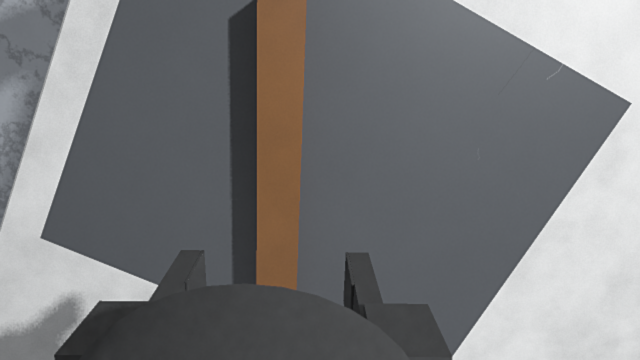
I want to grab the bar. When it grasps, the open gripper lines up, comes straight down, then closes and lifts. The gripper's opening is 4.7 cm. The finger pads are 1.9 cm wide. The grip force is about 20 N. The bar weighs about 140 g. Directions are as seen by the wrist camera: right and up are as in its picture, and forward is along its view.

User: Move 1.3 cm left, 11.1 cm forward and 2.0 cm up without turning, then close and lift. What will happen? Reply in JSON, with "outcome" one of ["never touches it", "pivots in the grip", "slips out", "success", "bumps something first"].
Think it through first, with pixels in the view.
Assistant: Open fingertips: (234, 200) and (311, 201)
Their height above the table: 3.0 cm
Way in: clear.
Between the pads: nothing. They close 0.4 cm short of it.
Answer: {"outcome": "never touches it"}
